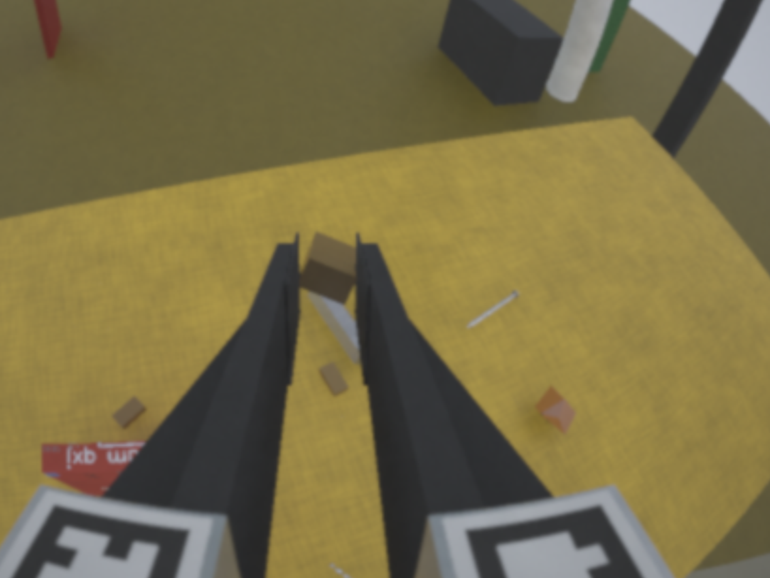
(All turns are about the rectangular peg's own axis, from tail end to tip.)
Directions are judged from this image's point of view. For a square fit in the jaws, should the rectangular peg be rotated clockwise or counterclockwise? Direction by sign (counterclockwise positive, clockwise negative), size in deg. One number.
23
